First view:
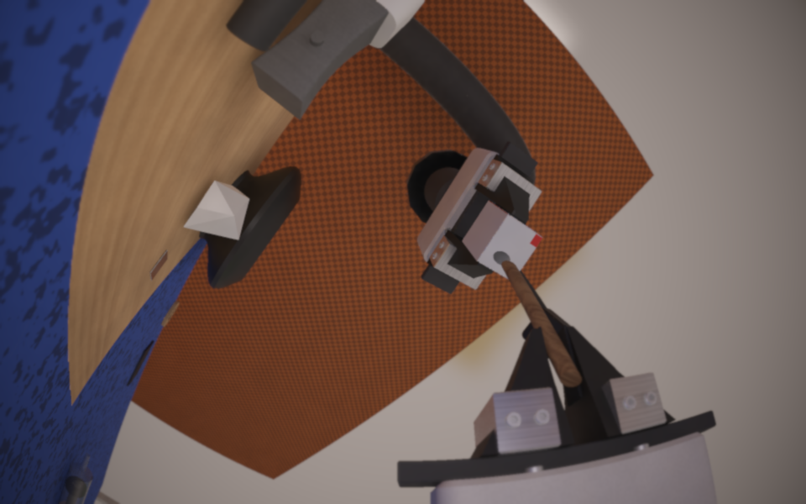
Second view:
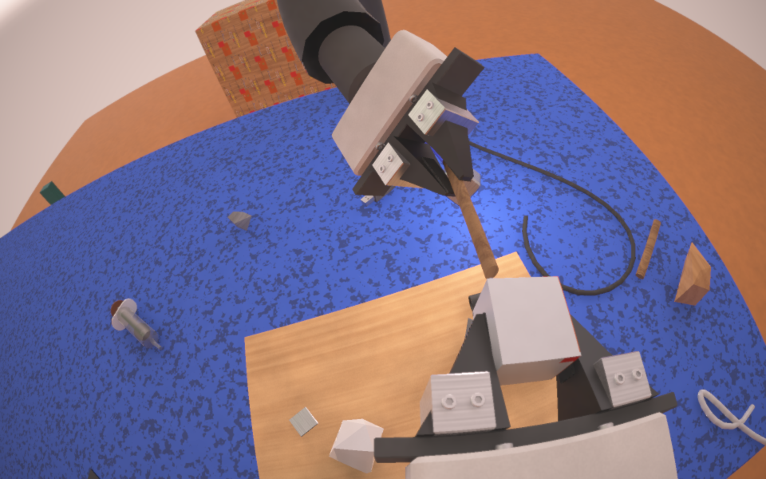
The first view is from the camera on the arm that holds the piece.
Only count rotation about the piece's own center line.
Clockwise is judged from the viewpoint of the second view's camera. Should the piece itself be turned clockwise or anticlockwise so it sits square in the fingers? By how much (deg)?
clockwise, 32°
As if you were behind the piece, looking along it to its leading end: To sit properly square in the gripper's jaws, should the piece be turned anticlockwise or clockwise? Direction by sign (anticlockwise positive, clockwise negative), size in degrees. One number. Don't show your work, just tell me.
+32
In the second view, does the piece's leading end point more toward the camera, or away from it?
toward
